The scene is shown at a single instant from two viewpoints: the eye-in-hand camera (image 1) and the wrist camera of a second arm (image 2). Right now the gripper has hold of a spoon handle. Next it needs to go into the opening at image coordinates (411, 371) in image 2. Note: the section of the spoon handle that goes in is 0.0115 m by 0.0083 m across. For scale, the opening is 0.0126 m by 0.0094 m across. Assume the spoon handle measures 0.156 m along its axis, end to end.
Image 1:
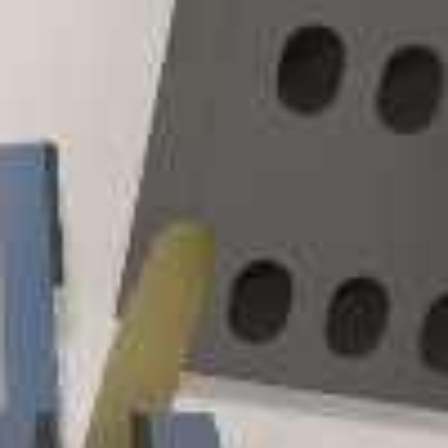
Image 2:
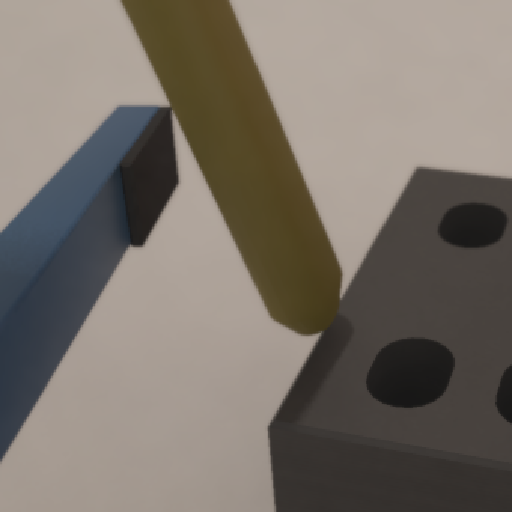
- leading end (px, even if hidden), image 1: (183, 254)
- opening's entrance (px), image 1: (260, 302)
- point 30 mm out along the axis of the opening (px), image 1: (321, 347)
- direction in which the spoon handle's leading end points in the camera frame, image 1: [0.13, -0.35, 0.93]
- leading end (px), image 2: (317, 317)
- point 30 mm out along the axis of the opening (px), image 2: (409, 140)
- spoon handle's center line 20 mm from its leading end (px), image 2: (257, 182)
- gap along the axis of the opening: 1.6 mm
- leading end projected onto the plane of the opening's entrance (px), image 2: (317, 327)
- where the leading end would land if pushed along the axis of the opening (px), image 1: (180, 253)

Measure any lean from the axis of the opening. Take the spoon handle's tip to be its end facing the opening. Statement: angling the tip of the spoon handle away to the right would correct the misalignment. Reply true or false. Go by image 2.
false

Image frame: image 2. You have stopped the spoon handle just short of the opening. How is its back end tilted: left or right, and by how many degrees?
Left, 17°

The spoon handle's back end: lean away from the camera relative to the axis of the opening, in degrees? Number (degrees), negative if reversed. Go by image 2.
0

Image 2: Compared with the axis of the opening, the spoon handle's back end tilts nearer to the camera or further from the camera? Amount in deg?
0 deg

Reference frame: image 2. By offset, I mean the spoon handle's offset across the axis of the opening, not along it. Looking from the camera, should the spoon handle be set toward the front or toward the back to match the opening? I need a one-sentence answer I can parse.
It should be set toward the front.

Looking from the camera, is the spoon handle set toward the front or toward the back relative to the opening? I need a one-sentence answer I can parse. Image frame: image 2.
It is set toward the back.

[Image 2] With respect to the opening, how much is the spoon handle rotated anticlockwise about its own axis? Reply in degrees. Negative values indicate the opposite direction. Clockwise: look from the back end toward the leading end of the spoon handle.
0

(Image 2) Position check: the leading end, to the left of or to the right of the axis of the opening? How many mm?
10.9 mm left

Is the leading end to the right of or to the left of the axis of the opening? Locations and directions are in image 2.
left
